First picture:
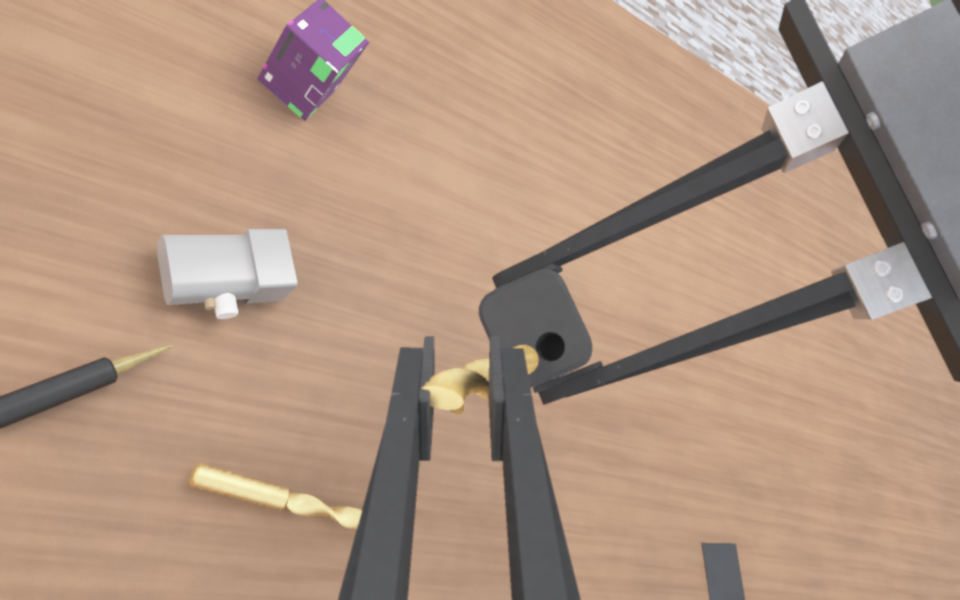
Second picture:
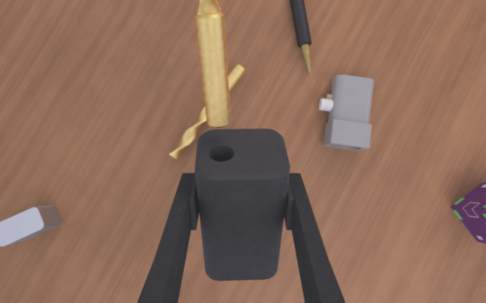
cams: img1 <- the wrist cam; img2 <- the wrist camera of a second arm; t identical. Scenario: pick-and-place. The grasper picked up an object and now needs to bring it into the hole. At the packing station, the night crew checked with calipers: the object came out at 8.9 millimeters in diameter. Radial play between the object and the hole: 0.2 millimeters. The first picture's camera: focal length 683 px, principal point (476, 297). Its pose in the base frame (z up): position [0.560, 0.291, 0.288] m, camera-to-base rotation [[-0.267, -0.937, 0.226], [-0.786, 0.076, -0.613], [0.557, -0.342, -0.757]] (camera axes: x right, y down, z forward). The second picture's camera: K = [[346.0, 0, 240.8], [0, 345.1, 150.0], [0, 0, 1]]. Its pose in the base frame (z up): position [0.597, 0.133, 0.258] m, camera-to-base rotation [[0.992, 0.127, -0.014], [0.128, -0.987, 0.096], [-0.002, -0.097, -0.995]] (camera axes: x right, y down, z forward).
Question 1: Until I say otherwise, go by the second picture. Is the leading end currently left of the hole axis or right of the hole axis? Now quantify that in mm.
Left, 0.4 mm
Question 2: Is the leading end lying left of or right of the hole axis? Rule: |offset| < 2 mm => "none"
none
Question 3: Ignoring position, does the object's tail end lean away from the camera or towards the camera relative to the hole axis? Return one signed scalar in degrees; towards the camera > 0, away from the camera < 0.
-7
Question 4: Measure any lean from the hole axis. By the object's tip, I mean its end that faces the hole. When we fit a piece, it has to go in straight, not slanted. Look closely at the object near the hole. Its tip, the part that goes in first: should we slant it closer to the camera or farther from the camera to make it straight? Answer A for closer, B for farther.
B
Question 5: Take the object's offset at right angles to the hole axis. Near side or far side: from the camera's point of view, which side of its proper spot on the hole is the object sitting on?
Far side
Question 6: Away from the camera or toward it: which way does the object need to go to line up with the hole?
toward
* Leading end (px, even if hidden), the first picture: (524, 359)
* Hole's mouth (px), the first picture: (550, 346)
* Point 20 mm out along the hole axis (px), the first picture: (546, 344)
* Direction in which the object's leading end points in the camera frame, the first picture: [0.25, 0.00, 0.97]
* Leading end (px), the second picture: (219, 123)
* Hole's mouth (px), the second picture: (221, 153)
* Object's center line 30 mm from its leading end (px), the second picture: (211, 39)
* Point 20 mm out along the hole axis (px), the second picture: (219, 105)
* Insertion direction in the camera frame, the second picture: [-0.01, 0.79, 0.61]
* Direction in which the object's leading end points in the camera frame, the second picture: [0.05, 0.86, 0.52]
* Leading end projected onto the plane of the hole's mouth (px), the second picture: (219, 139)
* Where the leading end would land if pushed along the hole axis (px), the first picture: (526, 359)
